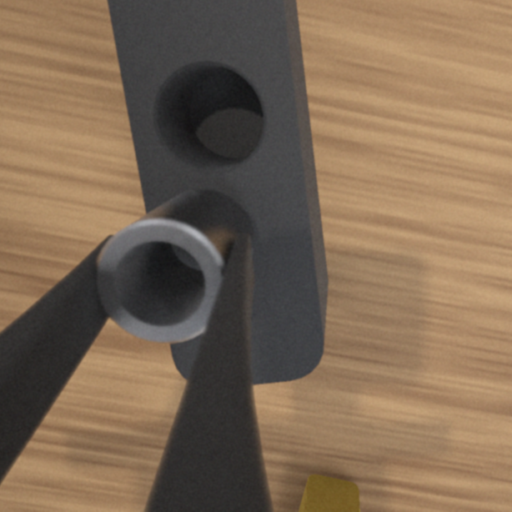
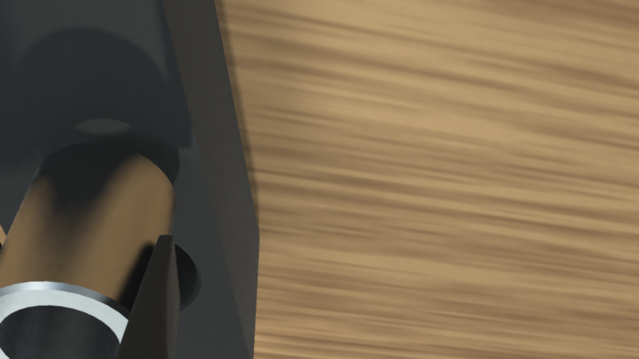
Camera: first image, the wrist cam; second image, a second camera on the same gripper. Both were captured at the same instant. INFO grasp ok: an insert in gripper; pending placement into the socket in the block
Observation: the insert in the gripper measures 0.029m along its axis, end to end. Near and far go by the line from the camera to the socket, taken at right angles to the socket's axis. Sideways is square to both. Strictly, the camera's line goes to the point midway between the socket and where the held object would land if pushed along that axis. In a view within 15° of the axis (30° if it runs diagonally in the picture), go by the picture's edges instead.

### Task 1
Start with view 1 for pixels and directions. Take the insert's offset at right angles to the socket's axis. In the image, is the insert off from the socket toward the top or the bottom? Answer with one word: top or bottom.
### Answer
bottom

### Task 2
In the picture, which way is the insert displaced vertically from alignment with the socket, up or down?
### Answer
Down

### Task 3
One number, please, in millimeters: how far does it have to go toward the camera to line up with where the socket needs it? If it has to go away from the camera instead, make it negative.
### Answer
+14.3 mm

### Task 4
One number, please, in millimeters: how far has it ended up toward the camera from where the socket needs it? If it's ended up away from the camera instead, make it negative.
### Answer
-14.3 mm

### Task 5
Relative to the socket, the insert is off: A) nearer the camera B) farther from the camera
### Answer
B
